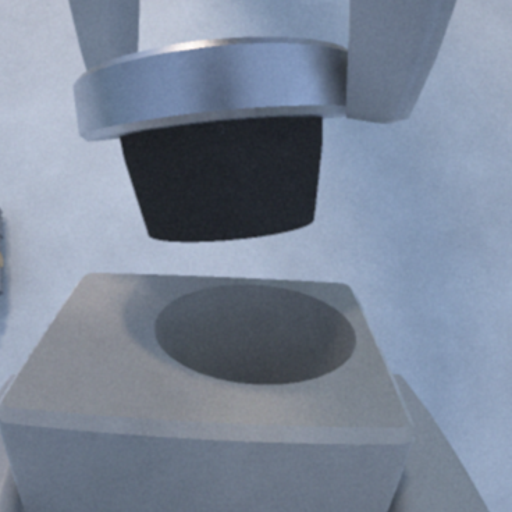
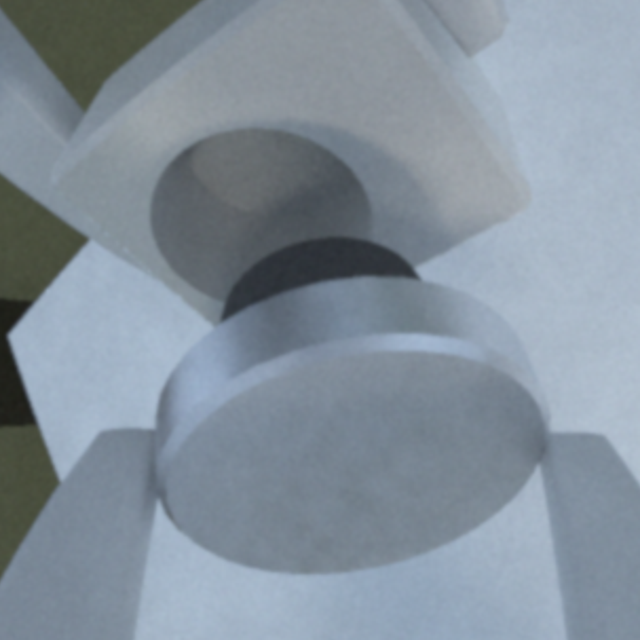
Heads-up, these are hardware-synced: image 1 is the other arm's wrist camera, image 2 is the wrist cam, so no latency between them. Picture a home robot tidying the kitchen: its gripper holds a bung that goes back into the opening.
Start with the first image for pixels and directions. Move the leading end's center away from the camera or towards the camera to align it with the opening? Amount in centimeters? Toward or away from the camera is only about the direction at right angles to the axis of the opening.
Towards, 0.92 cm
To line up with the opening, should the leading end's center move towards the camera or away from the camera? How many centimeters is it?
Towards, 0.92 cm
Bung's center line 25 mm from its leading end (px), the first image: (214, 65)
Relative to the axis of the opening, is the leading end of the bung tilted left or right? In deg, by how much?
Right, 8°
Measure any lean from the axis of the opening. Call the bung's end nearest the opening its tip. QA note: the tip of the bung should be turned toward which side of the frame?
Left
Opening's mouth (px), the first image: (255, 325)
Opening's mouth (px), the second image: (260, 226)
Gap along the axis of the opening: 1.30 cm
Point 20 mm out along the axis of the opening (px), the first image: (264, 196)
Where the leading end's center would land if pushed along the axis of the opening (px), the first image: (227, 298)
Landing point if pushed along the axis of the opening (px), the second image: (327, 255)
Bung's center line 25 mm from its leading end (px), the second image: (360, 483)
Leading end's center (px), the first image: (230, 223)
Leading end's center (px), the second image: (324, 318)
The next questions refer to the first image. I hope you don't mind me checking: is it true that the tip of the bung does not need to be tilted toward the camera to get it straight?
Yes
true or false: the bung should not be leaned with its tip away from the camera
false
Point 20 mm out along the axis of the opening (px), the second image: (243, 328)
